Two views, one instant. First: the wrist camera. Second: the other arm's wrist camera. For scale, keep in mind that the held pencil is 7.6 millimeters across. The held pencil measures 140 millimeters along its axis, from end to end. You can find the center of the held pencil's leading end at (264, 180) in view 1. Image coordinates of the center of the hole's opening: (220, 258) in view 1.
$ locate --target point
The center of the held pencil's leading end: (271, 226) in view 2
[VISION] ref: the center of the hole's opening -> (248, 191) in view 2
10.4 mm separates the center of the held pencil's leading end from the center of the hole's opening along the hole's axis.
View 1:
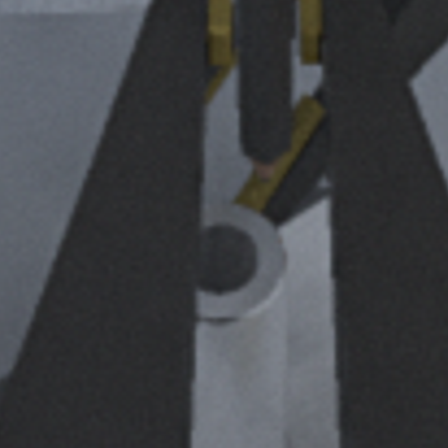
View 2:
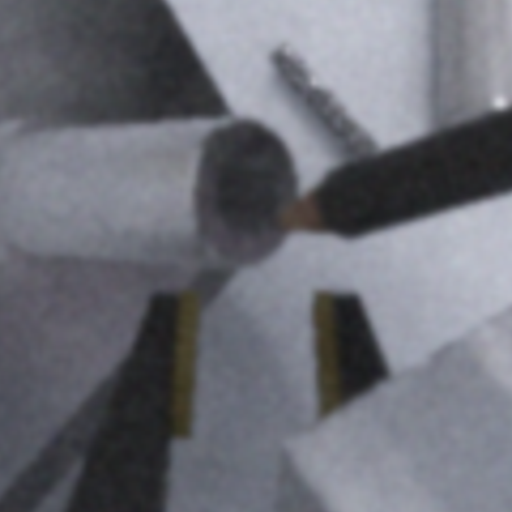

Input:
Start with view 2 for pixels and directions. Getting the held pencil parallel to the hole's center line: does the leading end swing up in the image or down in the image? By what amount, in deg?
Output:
13° up

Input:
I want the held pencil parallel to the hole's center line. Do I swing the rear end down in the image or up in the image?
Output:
down

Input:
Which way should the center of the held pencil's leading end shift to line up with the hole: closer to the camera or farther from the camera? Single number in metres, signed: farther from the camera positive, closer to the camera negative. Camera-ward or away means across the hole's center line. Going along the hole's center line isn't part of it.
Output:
0.006

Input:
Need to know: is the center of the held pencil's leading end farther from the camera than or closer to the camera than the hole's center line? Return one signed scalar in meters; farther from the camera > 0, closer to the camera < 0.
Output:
-0.006

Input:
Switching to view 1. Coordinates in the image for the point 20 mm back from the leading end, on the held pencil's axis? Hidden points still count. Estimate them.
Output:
(265, 97)

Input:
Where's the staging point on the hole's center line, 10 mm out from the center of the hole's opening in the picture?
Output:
(219, 205)

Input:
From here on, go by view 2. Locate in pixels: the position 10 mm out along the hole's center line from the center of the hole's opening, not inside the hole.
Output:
(305, 192)

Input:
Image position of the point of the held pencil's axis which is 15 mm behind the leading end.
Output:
(367, 195)

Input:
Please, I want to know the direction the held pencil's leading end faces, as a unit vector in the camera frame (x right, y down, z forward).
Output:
[-0.64, 0.36, 0.67]

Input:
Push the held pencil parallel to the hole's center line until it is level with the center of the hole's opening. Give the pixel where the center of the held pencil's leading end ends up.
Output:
(210, 224)

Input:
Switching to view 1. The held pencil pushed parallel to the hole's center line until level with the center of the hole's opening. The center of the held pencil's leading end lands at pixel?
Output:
(265, 235)

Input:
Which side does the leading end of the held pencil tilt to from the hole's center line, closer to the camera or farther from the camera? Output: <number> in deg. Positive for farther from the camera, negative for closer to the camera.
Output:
13

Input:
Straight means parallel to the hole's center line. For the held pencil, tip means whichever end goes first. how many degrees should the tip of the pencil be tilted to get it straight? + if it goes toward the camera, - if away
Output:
+13°

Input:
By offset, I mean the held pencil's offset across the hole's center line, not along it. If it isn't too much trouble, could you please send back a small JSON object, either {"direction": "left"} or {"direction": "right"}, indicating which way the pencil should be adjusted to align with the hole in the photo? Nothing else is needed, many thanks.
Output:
{"direction": "left"}

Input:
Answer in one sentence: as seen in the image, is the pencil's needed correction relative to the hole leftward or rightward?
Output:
Its needed correction is leftward.
